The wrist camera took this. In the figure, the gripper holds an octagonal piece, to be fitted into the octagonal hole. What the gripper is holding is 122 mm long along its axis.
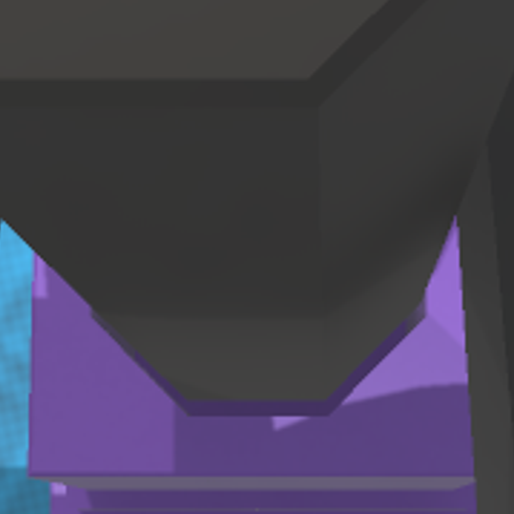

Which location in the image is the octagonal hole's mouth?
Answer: (258, 247)

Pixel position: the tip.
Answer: (257, 237)

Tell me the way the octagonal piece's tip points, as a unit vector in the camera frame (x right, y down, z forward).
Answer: [0.00, 0.20, 0.98]

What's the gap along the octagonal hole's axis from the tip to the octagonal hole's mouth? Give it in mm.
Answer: Hard to tell from nearly end-on: roughly 2 to 22 mm. A side view would help.

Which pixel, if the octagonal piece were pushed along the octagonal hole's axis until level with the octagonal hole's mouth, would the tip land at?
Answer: (262, 261)

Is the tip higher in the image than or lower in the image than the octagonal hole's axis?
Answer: Lower

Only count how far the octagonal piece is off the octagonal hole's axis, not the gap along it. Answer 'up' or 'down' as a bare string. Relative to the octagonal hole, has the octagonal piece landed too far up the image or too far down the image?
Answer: down
